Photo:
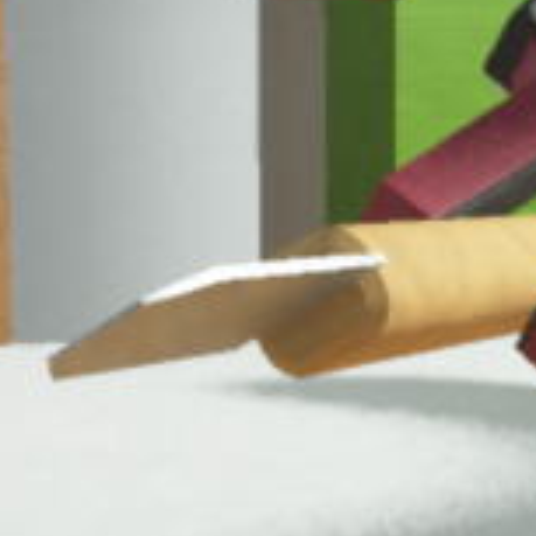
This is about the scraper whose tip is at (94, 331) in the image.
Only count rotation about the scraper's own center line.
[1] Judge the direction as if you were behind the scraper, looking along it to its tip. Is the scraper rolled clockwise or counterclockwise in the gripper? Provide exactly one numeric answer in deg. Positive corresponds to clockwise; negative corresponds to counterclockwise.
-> -24
